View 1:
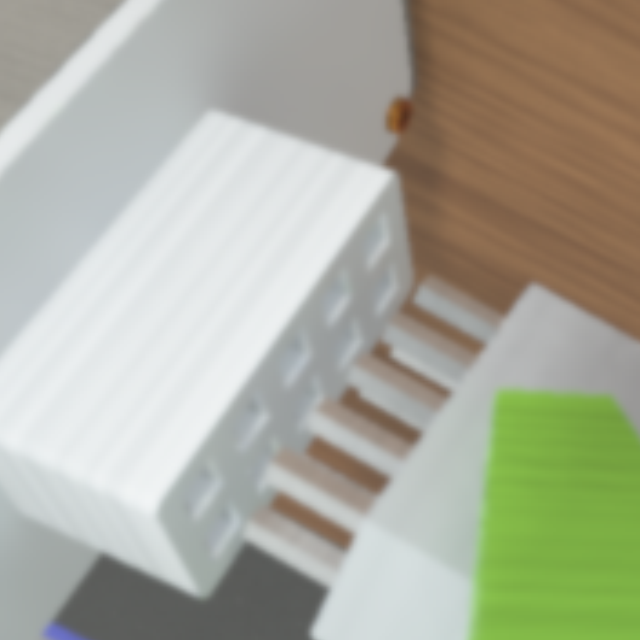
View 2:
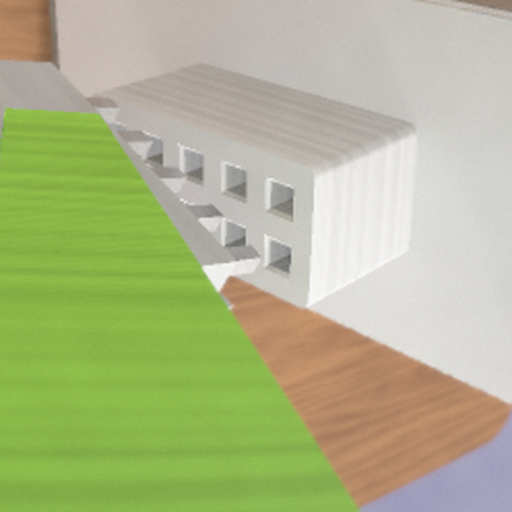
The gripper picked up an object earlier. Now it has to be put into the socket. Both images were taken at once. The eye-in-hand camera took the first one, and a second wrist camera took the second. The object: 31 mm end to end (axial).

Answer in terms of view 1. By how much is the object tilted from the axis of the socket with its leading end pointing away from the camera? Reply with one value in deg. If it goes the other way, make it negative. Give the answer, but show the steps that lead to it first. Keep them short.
If it were straight, the object would be seen about 68° from end-on
It's seen about 81° from end-on
Its tail end leans 81 - 68 = 13° farther from the camera, so its leading end points closer to the camera
=> -13
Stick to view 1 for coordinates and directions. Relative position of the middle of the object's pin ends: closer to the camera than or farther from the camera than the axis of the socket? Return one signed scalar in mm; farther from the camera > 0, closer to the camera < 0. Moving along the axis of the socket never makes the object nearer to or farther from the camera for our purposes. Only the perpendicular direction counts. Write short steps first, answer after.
View 1: leading end at (343, 395), socket at (302, 381)
View 2: leading end at (165, 203), socket at (191, 192)
Let g be the gap along the axis, d the offset away from view 1's camera, and s the offset downward in view 1
s ≈ -0.3 mm
In view 1 it looks 4.2 mm out along the axis: 0.91 g + 0.41 d = 4.2
In view 2 it looks 0.0 mm across the axis (down is positive): -1.0 d + 0.06 s = 0.0
Solving: g = 4.6 mm, d = 0.0 mm
=> 0.0
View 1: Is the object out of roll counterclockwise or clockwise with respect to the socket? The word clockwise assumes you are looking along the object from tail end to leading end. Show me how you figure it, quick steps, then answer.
Across its leading end, its midline runs from (329, 430) to (358, 357)
Matched to the socket, that would run from (338, 417) to (348, 371)
So it's rolled about 22° clockwise
=> Clockwise
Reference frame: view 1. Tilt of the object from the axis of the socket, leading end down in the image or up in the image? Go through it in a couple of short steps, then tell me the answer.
Leading end at (343, 395)
10 mm back along its center line: (432, 446)
If it were straight, that would be at (434, 432)
The difference has a component of 13.7 px down in the image
At about 10.35 px/mm, that's 13.7 / 10.35 = 1.3 mm
Its tail end leans asin(1.3 / 10) = 7° that way, so its leading end points up in the image
=> Up
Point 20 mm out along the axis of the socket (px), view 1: (484, 455)
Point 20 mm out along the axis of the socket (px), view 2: (74, 237)
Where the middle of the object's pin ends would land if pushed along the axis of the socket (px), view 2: (190, 193)
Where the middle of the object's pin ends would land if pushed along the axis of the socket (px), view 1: (303, 378)
